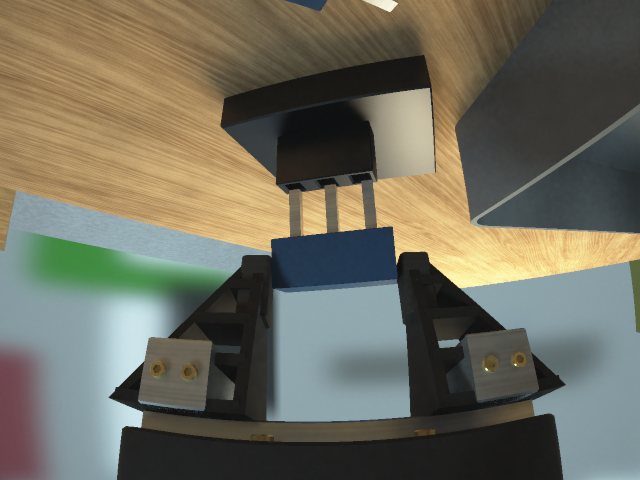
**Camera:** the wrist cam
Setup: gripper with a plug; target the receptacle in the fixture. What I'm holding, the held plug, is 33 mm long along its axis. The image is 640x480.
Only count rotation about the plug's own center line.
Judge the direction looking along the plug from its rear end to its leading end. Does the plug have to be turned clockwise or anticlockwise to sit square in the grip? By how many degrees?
Clockwise, 12 deg

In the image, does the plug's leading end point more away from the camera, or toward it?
Away

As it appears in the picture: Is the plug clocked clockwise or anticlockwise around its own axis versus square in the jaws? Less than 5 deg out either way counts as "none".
Anticlockwise

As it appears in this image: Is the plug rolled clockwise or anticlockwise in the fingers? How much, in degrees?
Anticlockwise, 12 deg
